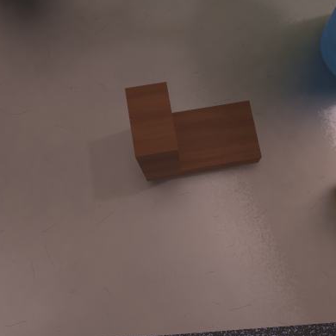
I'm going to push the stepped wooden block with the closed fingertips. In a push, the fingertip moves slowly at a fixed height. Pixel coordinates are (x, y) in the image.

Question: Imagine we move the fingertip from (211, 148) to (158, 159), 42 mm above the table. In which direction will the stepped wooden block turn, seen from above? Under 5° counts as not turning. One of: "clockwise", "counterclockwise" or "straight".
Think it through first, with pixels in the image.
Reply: In the image, it goes mostly left.
The center of mass is at (177, 136). Projected to the push's height, it's at (176, 129).
The push's line passes below the center of mass.
Pushing left, below the center of mass, turns it clockwise.
Answer: clockwise
